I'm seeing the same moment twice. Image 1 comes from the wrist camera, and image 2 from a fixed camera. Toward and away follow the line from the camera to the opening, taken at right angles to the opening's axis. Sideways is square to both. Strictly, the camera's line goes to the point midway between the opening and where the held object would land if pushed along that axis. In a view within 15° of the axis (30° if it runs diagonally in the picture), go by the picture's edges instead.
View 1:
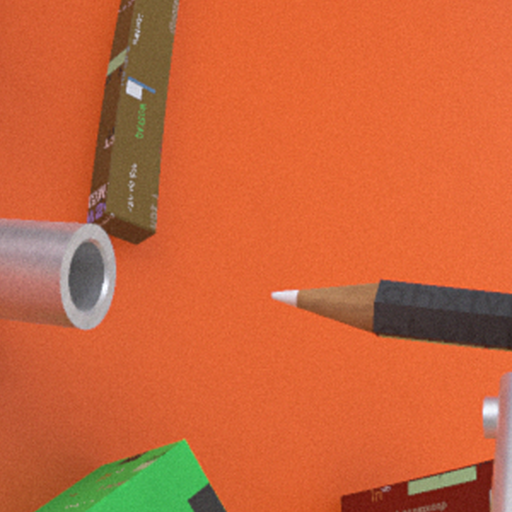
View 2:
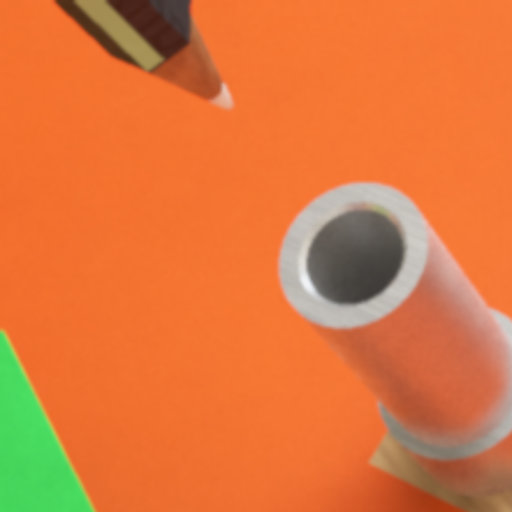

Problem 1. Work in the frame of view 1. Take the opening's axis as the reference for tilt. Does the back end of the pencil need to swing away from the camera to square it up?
No
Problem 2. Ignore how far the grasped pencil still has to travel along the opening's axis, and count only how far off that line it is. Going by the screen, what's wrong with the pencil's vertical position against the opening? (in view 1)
It's low
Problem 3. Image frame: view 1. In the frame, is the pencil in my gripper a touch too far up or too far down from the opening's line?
down
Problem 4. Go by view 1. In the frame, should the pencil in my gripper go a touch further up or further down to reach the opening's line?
up
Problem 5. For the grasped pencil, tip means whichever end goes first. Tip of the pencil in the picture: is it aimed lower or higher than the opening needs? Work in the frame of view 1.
higher
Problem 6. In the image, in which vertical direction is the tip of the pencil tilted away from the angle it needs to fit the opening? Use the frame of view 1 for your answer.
Up
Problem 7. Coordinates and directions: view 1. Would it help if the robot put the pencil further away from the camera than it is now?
Yes
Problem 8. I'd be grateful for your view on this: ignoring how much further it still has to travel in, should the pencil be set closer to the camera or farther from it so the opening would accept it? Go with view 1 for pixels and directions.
farther
